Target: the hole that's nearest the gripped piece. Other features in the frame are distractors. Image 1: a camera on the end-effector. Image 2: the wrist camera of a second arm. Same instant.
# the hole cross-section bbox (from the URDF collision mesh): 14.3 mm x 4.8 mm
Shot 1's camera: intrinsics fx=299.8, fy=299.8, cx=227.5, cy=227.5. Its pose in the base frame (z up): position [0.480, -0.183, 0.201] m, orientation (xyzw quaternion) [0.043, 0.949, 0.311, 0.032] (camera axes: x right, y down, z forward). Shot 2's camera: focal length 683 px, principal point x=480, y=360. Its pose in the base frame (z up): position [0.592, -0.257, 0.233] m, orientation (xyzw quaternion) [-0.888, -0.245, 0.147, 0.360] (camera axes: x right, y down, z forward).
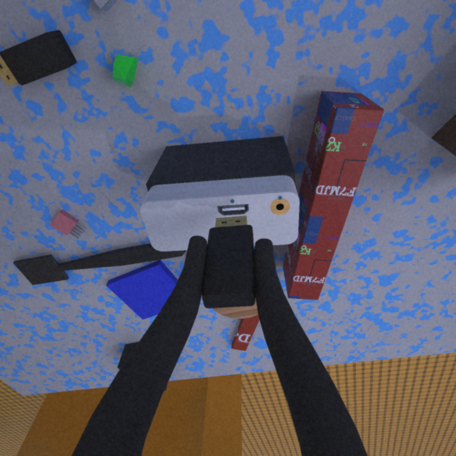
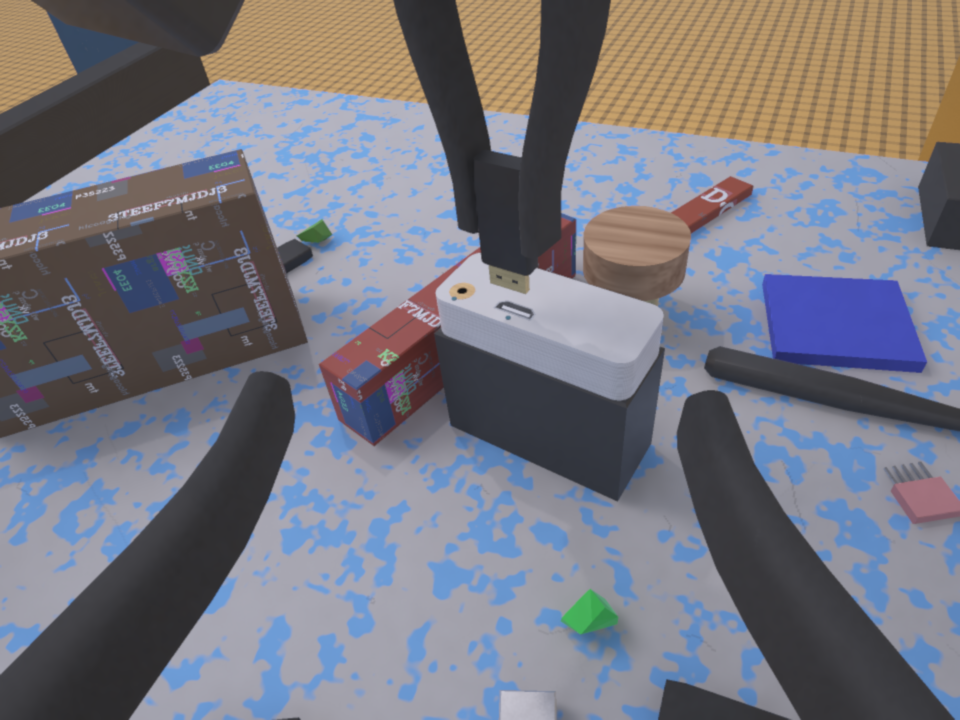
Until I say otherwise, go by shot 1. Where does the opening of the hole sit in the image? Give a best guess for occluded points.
x=233, y=209
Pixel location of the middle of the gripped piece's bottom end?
x=231, y=220
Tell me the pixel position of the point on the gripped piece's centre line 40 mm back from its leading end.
x=229, y=285
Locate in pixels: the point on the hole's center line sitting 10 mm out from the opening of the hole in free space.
x=232, y=221
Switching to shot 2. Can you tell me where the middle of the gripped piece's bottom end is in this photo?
x=511, y=285
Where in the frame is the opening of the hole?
x=515, y=309
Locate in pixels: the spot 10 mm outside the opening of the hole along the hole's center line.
x=514, y=287
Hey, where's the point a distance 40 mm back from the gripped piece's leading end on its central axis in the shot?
x=504, y=180
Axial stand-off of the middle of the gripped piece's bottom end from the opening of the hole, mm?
12 mm
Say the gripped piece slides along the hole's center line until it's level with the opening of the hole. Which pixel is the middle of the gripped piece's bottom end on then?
x=512, y=313
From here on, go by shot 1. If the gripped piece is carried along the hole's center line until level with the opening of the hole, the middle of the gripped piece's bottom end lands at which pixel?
x=232, y=206
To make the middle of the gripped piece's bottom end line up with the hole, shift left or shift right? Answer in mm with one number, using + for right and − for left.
1
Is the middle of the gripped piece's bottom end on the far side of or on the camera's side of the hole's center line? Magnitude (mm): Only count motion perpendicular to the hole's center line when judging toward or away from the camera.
camera's side, 2 mm
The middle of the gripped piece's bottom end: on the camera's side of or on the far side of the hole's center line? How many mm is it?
camera's side, 2 mm
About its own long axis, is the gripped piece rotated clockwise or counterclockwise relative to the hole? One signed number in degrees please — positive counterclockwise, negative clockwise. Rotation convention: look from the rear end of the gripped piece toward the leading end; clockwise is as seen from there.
1.4
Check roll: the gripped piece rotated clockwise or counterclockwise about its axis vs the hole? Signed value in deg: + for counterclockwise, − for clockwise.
1.4
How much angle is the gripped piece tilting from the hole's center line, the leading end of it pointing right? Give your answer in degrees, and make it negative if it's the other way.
0.0
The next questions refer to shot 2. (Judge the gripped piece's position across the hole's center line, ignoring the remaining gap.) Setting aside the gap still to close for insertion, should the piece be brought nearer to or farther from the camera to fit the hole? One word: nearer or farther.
farther
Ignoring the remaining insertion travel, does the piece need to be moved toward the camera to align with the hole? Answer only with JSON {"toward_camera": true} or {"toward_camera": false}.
{"toward_camera": false}
